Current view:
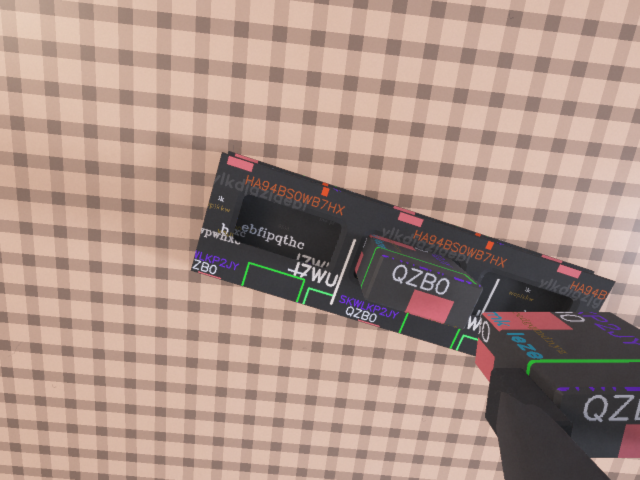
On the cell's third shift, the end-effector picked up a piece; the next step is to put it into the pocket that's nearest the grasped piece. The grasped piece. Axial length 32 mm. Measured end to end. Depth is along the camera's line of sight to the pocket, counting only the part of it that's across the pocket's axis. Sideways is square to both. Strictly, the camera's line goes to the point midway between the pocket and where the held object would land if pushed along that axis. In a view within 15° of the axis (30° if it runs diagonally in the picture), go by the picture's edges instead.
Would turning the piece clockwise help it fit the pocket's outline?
Yes.
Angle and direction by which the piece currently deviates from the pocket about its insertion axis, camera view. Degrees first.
18° counterclockwise
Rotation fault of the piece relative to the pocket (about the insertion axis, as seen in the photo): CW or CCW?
CCW
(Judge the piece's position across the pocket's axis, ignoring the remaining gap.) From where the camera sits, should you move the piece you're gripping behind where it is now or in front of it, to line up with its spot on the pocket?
Behind
